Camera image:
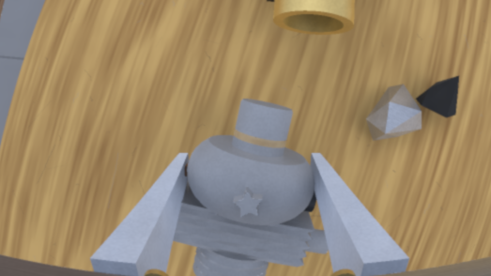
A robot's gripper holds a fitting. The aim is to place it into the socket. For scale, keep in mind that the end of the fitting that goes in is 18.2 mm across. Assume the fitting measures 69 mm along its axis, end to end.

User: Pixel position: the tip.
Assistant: (267, 104)

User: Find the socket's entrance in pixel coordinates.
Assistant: (313, 23)

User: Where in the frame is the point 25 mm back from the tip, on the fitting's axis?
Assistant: (251, 173)

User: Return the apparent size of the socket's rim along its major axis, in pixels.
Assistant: 61 px

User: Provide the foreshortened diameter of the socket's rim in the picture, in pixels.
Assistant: 18 px

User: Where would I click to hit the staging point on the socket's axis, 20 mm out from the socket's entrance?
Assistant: (309, 82)

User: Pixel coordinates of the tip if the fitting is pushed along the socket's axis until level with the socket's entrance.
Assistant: (274, 25)

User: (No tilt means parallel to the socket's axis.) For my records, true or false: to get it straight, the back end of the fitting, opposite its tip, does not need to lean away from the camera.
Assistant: True

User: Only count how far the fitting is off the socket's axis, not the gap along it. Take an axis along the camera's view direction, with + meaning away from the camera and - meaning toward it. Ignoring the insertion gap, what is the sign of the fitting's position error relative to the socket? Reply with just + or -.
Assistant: +

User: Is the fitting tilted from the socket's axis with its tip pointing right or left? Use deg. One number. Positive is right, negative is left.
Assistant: 8

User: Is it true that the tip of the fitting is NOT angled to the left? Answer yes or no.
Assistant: yes

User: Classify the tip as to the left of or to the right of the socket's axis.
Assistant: Left

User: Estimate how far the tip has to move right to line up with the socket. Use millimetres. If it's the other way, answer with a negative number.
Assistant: 13.3
